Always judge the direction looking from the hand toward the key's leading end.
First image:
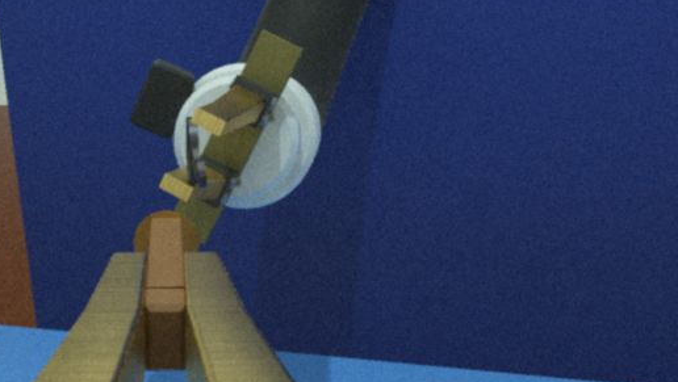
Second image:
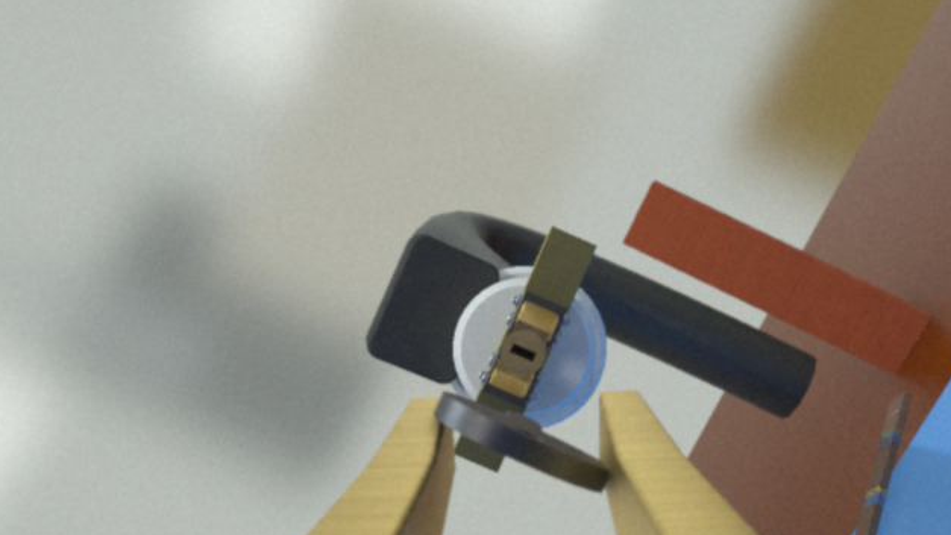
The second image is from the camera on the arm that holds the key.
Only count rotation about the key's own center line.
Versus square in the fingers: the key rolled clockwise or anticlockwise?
clockwise

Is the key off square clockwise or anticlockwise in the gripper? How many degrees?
26.5° clockwise
